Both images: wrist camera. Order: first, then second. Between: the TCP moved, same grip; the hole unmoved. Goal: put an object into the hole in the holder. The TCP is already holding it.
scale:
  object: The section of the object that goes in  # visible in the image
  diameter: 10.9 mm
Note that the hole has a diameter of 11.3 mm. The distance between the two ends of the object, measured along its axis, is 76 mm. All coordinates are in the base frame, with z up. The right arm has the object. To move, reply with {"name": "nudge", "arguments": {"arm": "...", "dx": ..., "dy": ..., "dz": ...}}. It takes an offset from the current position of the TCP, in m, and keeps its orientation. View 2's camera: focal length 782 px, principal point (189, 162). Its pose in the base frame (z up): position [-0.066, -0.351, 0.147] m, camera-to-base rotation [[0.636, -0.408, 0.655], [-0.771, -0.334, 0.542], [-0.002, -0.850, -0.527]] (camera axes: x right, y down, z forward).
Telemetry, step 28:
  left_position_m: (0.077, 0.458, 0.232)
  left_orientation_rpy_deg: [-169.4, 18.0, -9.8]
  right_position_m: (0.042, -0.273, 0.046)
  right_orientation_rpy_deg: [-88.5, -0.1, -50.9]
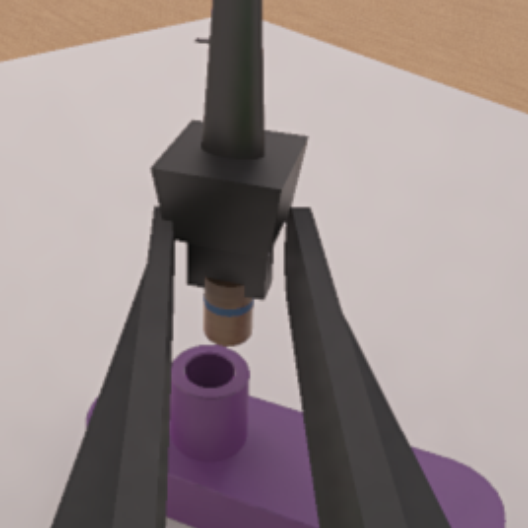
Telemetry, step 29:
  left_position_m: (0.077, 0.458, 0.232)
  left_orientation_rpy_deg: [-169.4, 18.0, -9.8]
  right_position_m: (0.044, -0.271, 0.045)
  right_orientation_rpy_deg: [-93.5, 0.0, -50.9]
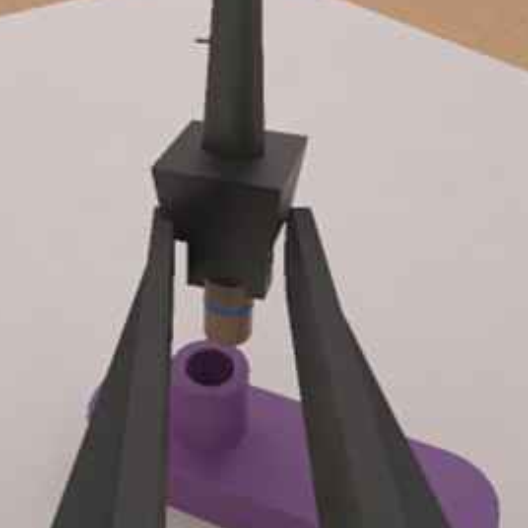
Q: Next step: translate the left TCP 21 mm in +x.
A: {"name": "nudge", "arguments": {"arm": "left", "dx": 0.021, "dy": 0.000, "dz": 0.000}}
